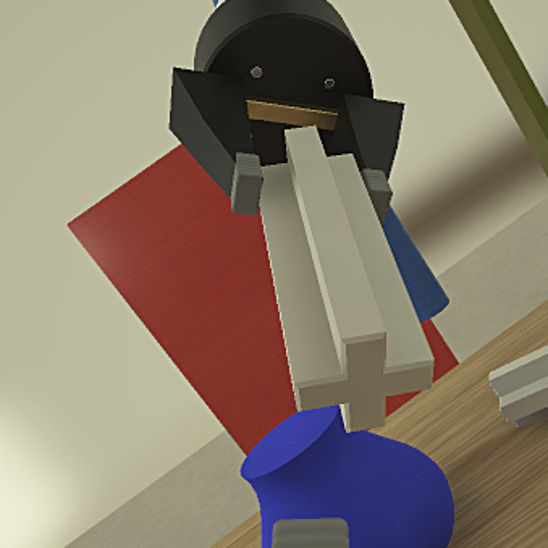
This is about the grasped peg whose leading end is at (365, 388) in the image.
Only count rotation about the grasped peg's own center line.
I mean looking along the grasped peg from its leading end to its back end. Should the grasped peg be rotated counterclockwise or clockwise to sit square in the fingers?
clockwise
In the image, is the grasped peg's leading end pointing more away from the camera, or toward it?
toward
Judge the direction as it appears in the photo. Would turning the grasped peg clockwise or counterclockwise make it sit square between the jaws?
clockwise
